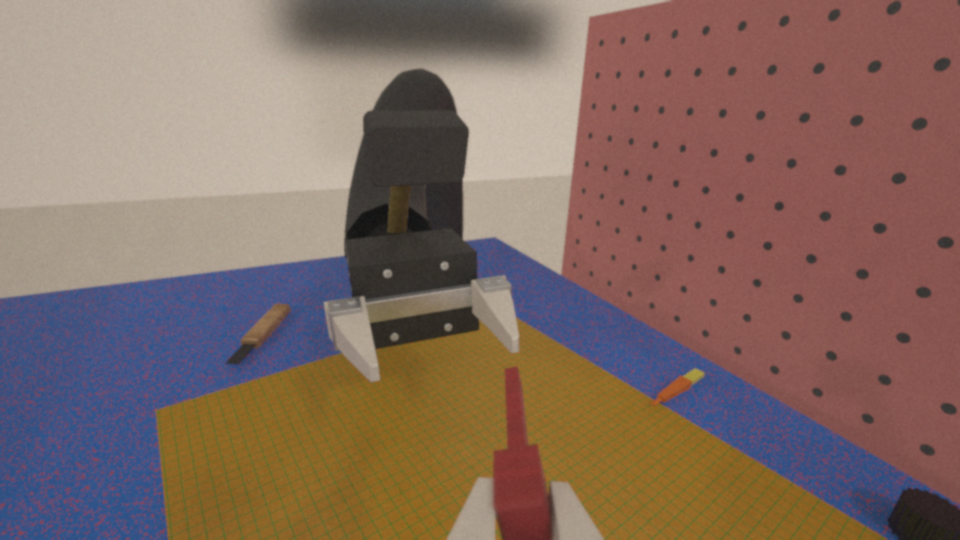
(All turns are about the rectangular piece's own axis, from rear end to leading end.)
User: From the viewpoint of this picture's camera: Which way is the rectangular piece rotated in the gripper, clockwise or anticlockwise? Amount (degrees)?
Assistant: anticlockwise, 15°
